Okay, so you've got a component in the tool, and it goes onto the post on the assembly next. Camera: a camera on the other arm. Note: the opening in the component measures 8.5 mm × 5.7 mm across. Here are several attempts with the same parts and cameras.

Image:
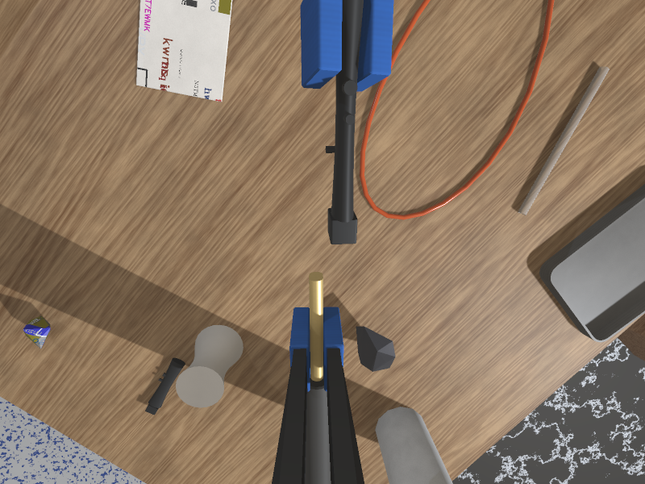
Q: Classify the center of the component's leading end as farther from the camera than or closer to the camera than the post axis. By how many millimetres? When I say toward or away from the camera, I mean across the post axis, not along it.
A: Farther, 8.2 mm

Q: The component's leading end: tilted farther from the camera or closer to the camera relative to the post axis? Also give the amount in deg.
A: Farther, 7 deg

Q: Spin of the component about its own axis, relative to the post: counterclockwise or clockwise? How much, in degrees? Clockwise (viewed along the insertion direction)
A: Counterclockwise, 3 deg

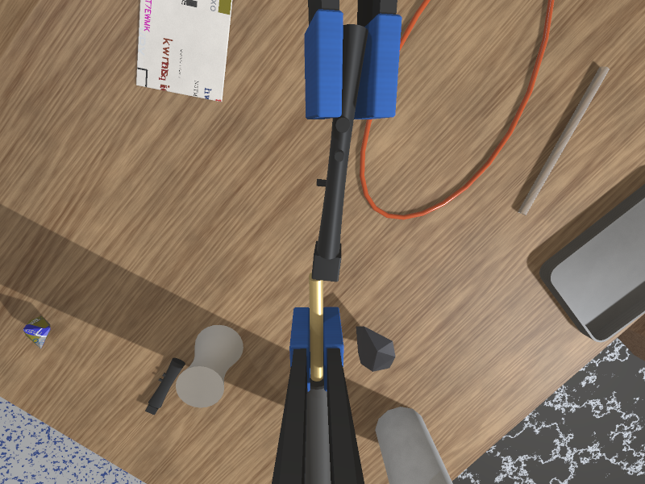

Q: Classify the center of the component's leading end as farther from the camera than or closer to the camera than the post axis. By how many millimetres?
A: Closer, 0.8 mm

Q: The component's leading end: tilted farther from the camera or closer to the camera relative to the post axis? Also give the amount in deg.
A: Farther, 5 deg

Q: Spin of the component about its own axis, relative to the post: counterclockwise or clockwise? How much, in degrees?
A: Clockwise, 4 deg

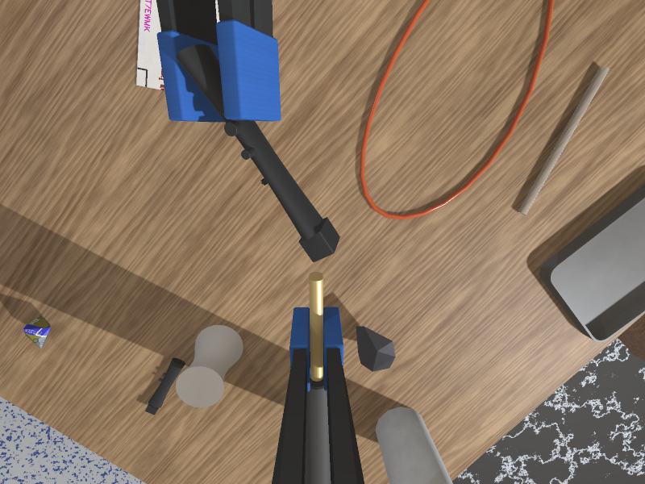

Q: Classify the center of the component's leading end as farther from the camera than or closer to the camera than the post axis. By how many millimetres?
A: Farther, 3.3 mm

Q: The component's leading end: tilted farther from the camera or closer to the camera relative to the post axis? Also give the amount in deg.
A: Farther, 2 deg

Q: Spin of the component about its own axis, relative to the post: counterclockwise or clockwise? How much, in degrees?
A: Clockwise, 17 deg

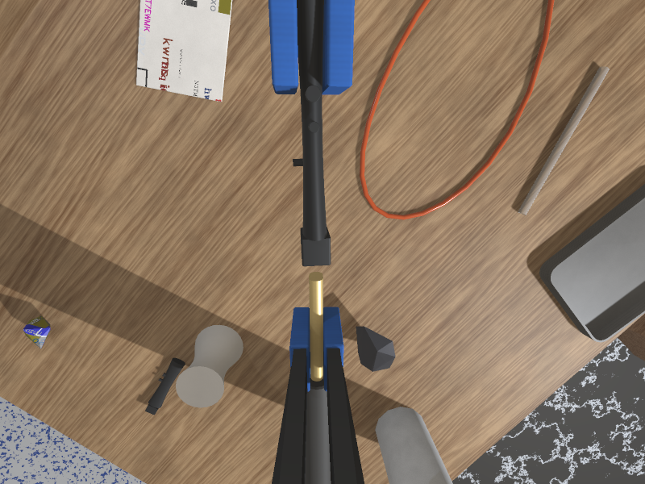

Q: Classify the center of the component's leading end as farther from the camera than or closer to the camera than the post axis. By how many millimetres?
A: Closer, 4.6 mm

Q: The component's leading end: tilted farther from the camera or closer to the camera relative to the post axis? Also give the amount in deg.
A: Farther, 1 deg

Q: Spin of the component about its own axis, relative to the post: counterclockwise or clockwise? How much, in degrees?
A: Counterclockwise, 4 deg

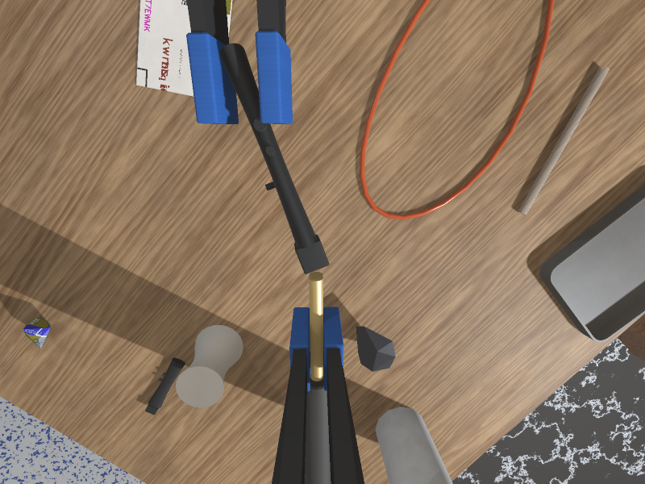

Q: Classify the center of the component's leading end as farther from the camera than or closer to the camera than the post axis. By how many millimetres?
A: Farther, 1.9 mm

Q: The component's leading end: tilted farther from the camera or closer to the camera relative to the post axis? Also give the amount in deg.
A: Closer, 5 deg

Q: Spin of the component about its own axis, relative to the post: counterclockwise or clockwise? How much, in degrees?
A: Counterclockwise, 6 deg

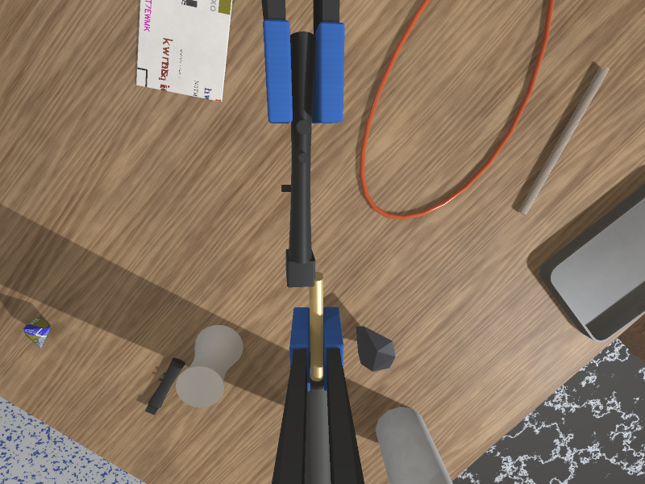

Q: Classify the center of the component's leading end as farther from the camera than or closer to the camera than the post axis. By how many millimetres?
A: Closer, 3.1 mm

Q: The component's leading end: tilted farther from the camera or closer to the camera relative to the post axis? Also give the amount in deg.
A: Closer, 1 deg

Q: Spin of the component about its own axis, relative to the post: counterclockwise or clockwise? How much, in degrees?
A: Counterclockwise, 7 deg

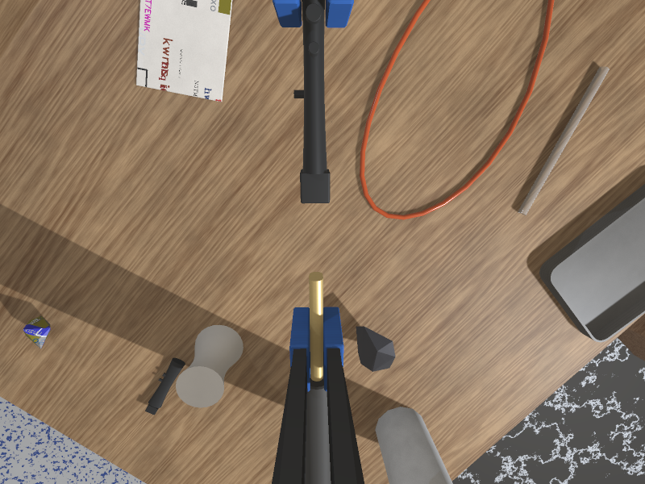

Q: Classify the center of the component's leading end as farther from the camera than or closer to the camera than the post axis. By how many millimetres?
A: 0.0 mm

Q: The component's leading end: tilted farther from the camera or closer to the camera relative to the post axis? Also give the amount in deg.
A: 0 deg

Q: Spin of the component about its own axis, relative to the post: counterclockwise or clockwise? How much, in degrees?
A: 0 deg

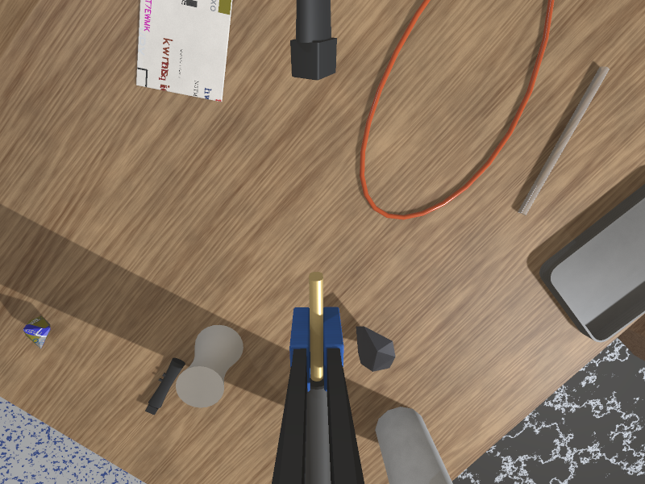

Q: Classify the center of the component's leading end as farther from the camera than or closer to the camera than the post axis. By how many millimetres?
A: Farther, 4.3 mm

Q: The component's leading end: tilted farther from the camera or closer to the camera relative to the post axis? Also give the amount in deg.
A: Farther, 20 deg

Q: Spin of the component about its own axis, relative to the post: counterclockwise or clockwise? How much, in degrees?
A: Clockwise, 29 deg
